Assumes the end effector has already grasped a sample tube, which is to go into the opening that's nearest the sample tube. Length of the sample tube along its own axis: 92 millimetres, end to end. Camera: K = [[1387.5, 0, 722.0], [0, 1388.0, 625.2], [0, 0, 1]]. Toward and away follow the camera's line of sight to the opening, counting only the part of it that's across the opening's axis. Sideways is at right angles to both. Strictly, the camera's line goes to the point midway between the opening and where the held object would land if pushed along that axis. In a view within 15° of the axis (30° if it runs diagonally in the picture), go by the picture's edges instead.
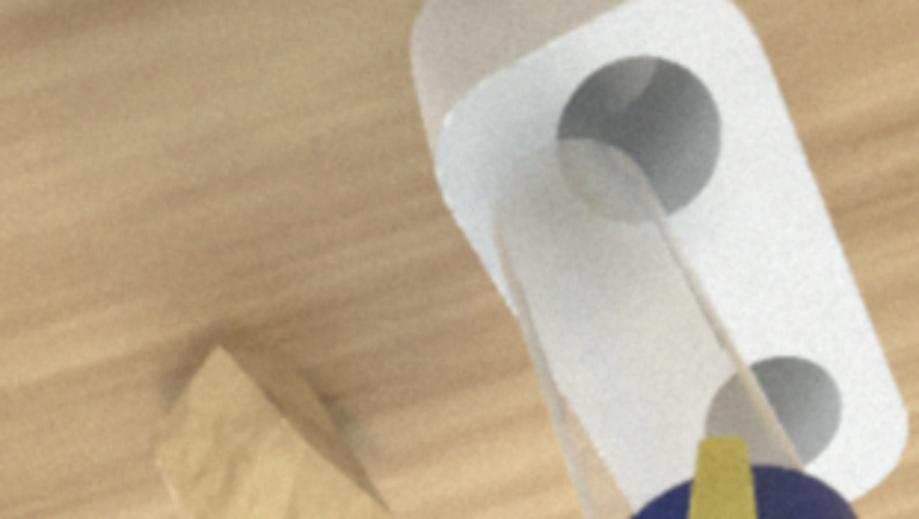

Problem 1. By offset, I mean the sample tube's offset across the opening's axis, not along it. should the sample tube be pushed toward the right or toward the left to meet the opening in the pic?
toward the right

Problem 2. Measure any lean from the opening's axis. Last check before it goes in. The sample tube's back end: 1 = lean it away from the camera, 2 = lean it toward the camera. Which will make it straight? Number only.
2

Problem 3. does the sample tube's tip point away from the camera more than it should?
no

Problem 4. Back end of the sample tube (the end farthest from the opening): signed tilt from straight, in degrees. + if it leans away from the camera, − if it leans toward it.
2.0°

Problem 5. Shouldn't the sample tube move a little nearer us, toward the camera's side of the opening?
Yes

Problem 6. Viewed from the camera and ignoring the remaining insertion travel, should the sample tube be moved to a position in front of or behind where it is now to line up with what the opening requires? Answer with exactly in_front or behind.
in_front

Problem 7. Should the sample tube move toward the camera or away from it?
toward
